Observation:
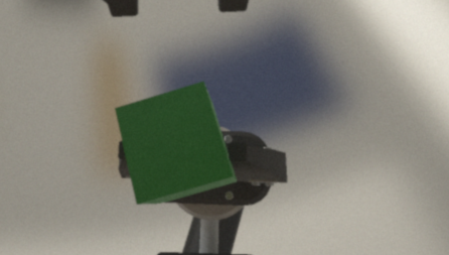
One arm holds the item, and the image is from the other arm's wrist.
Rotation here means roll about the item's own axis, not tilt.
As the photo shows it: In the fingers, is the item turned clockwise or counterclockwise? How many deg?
17 degrees counterclockwise
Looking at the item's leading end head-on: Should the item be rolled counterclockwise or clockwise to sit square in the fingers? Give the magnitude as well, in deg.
17 degrees clockwise
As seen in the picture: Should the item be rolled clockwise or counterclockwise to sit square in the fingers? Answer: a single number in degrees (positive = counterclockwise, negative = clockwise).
-17
